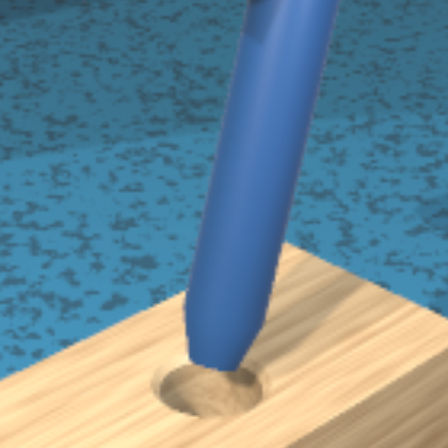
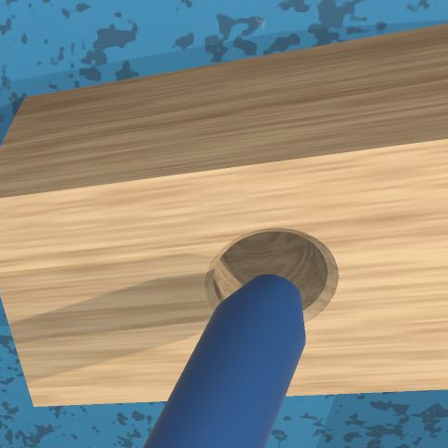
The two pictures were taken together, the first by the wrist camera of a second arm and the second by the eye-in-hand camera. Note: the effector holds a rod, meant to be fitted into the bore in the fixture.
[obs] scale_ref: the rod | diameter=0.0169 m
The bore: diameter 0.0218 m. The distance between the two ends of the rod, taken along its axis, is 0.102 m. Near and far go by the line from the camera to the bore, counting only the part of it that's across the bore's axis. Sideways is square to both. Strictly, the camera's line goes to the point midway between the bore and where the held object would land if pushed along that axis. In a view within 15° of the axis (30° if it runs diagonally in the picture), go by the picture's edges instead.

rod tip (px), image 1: (213, 363)
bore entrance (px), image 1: (211, 382)
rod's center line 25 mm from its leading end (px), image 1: (239, 243)
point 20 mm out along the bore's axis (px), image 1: (211, 298)
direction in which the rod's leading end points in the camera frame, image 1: [-0.22, 0.91, 0.35]
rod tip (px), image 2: (273, 295)
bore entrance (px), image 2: (270, 282)
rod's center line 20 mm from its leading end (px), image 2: (240, 367)
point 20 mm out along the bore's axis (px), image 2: (283, 347)
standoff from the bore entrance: 5.0 mm
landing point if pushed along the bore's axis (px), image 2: (270, 280)
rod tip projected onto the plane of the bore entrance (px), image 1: (212, 383)

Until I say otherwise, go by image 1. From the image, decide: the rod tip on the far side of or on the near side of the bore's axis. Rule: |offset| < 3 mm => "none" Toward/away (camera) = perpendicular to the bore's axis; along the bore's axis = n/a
none

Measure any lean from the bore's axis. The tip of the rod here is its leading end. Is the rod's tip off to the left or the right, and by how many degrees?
The left, 12°

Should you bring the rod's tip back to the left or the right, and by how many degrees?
The right, 12°

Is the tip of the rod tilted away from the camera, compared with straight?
No

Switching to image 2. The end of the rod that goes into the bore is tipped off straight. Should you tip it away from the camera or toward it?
away
